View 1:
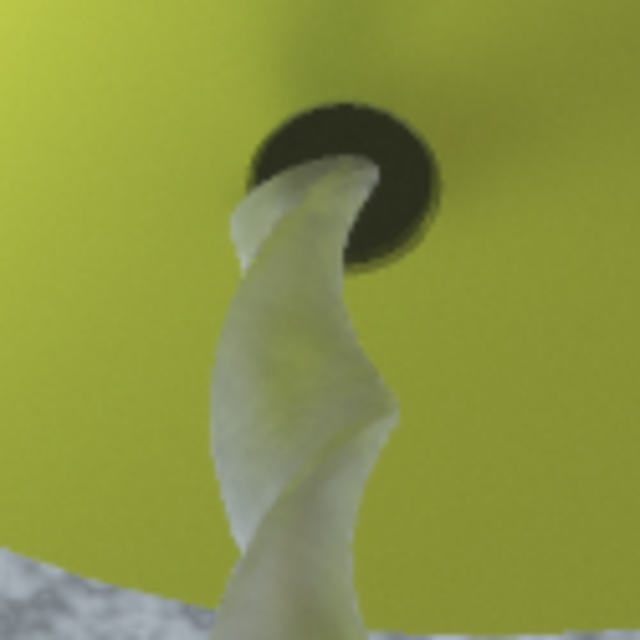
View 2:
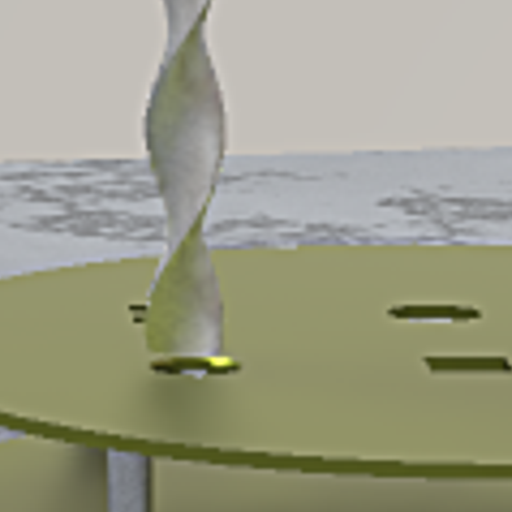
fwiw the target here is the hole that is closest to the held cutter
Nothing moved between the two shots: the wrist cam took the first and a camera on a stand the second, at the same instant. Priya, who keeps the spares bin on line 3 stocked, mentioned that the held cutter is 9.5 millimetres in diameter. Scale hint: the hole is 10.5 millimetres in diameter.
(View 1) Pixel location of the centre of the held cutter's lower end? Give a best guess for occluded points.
(303, 199)
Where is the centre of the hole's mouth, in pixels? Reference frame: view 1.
(343, 190)
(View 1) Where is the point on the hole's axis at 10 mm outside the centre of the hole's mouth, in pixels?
(341, 280)
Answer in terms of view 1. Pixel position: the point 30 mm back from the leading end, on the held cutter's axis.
(305, 529)
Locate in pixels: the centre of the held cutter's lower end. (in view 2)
(184, 352)
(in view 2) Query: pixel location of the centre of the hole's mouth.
(195, 366)
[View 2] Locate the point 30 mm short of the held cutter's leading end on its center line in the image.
(185, 105)
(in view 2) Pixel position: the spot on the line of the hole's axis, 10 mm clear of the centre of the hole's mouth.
(195, 283)
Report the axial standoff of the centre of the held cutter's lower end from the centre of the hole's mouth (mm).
1.3 mm
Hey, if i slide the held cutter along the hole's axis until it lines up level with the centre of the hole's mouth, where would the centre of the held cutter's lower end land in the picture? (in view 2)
(184, 363)
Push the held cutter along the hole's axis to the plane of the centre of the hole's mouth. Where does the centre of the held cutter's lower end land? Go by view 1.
(303, 188)
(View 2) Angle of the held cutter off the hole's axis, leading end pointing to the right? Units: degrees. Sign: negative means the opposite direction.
-0.4
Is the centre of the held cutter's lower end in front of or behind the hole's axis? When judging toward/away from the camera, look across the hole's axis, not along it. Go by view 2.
Behind
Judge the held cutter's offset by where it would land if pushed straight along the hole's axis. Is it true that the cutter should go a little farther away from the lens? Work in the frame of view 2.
No
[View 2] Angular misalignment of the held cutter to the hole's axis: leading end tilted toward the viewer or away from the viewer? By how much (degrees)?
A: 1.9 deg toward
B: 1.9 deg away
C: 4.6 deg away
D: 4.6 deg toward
B
